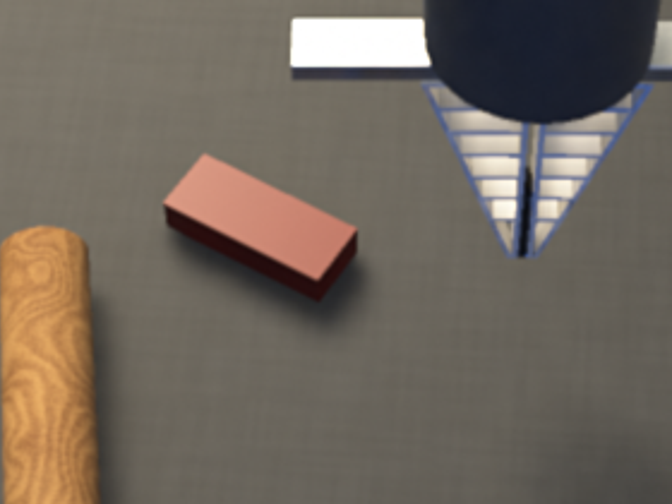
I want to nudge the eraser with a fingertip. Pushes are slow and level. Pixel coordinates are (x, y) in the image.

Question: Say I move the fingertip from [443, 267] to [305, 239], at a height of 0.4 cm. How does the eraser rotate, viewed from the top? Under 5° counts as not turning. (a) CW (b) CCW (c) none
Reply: c
